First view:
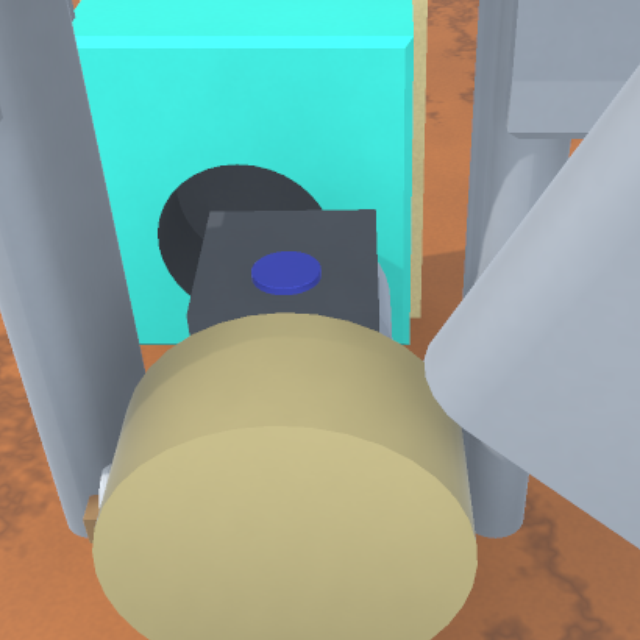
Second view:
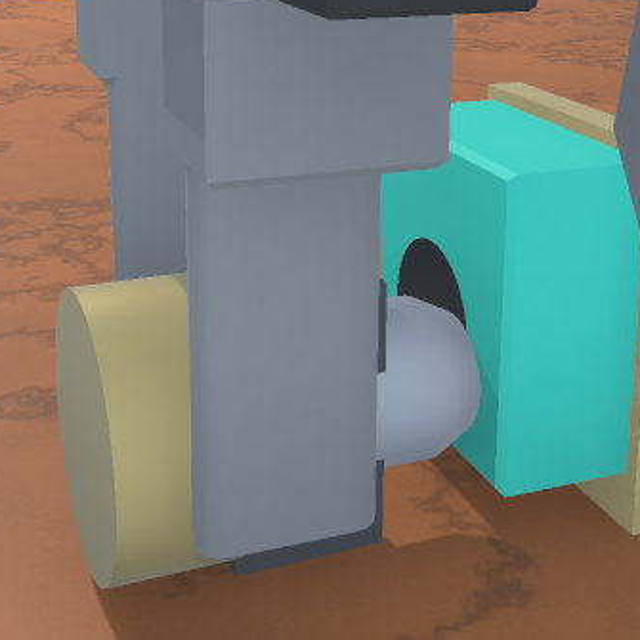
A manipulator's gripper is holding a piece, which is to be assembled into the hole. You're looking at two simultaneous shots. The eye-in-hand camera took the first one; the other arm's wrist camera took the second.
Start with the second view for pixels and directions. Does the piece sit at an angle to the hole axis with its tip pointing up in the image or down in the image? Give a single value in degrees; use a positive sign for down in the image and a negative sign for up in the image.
-0.8
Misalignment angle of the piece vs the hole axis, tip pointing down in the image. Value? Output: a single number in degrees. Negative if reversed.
-0.8
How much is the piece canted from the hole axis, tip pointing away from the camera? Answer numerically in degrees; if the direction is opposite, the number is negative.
1.6
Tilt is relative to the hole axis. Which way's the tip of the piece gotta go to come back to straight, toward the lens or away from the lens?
Toward
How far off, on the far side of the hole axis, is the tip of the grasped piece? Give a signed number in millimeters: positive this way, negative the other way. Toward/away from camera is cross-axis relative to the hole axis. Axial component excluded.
-5.2
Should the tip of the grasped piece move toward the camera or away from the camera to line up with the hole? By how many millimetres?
Away, 5.2 mm
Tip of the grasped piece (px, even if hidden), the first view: (307, 277)
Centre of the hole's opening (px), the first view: (246, 245)
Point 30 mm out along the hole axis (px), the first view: (216, 382)
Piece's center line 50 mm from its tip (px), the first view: (289, 544)
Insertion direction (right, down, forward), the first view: [0.00, -0.65, 0.76]
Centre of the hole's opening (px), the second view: (430, 318)
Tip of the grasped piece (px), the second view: (450, 369)
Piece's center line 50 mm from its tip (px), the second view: (107, 430)
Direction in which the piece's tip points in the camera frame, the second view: [0.92, -0.08, 0.38]
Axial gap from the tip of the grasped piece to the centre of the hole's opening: 0.4 mm
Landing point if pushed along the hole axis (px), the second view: (453, 369)
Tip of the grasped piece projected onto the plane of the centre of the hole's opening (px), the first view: (307, 275)
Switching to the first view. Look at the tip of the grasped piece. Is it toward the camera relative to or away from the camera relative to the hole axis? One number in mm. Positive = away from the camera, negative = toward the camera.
3.0
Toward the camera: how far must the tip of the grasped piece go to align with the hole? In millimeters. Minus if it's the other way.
3.0
